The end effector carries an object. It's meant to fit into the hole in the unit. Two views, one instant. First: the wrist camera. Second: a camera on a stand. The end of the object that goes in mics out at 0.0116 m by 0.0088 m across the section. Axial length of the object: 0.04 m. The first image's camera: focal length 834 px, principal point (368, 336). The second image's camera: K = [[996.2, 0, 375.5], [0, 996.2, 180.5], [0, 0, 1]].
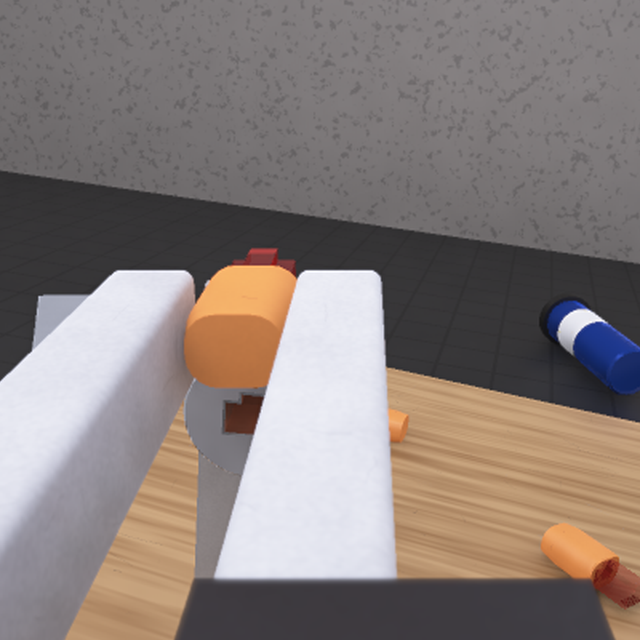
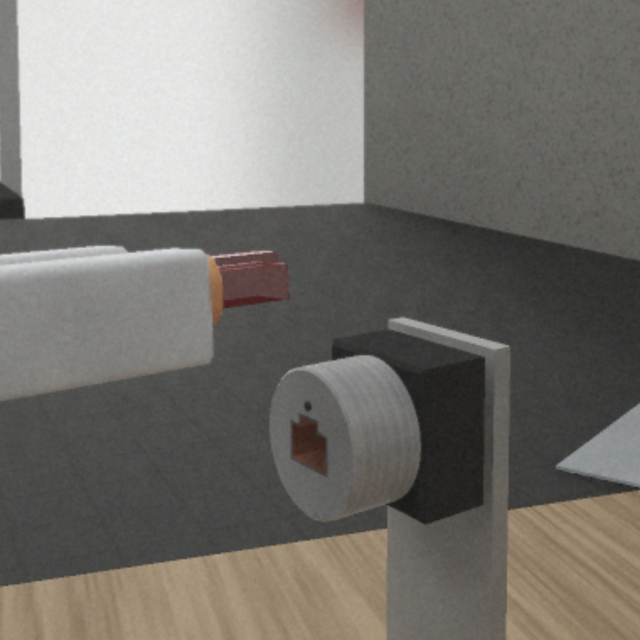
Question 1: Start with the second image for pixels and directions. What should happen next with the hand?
Turn the object 5.8° clockwise, as seen from its back end. Move the object 33.0 mm down in the image and 12.4 mm away from the camera. Then push it straight in.
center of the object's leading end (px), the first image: (265, 276)
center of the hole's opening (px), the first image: (253, 419)
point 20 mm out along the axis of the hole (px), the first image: (239, 465)
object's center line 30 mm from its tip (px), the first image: (243, 329)
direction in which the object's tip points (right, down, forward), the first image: [0.00, -0.35, 0.94]
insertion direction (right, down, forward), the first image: [0.00, -0.35, 0.94]
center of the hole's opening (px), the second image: (308, 447)
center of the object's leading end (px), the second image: (272, 280)
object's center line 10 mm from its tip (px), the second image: (226, 285)
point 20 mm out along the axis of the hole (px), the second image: (220, 470)
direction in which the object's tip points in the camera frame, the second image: [0.79, -0.05, 0.62]
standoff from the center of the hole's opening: 9.3 mm
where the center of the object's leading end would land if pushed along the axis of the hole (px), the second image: (313, 274)
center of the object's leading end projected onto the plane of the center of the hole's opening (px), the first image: (270, 263)
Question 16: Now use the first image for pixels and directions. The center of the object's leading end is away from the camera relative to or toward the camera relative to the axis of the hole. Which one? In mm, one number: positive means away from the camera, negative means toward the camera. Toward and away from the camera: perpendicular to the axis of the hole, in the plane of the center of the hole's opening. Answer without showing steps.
-34.6
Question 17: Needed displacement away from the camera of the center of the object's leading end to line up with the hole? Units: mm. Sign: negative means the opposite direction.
34.6
